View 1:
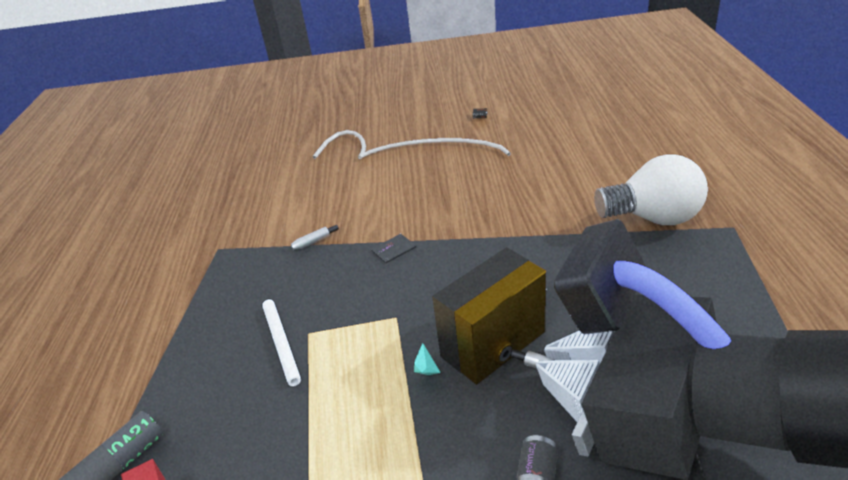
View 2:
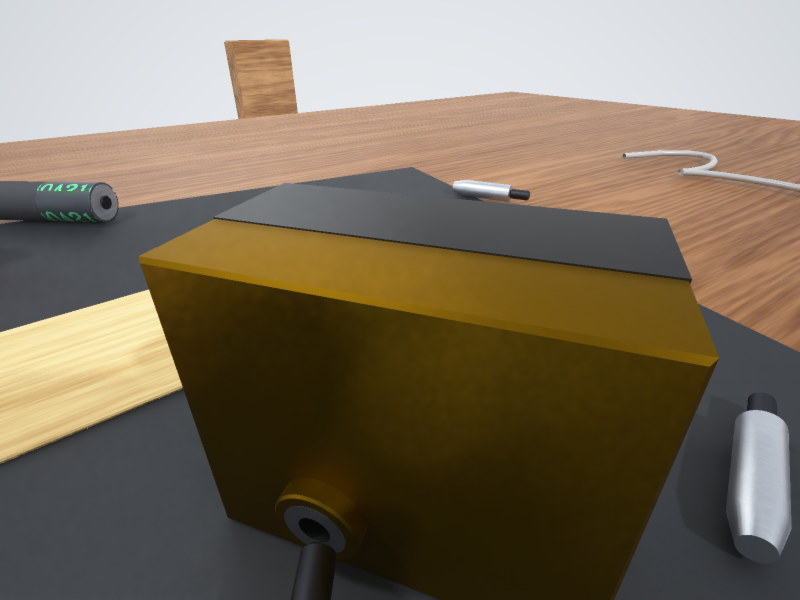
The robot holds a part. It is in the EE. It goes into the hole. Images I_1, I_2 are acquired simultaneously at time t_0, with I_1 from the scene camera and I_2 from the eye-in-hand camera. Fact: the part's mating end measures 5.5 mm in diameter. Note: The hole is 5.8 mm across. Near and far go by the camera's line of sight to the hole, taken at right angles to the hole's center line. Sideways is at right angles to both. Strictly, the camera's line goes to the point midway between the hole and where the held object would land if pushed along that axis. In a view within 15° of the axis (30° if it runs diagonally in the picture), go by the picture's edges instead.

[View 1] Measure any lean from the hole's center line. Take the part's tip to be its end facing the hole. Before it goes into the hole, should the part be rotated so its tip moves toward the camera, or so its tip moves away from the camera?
It should be rotated so its tip moves away from the camera.
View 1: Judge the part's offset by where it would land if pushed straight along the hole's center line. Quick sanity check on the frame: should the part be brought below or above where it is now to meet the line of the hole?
Below
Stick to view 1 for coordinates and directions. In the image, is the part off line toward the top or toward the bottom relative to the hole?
Toward the top
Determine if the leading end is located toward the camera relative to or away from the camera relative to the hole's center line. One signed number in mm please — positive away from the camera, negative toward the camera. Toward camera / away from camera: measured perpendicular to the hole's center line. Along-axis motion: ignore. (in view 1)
1
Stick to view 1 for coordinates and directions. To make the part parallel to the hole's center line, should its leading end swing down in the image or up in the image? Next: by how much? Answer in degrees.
17 degrees up
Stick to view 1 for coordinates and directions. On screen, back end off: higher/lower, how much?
Higher, 17°
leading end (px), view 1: (511, 352)
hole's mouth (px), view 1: (505, 353)
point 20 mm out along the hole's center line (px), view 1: (528, 370)
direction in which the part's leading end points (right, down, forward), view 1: [-0.86, -0.22, 0.47]
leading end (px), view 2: (319, 549)
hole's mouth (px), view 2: (314, 530)
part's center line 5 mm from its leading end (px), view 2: (313, 583)
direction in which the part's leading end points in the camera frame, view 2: [0.02, -0.49, 0.87]
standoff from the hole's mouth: 3 mm
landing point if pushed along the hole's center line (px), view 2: (328, 531)
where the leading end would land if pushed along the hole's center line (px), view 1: (508, 350)
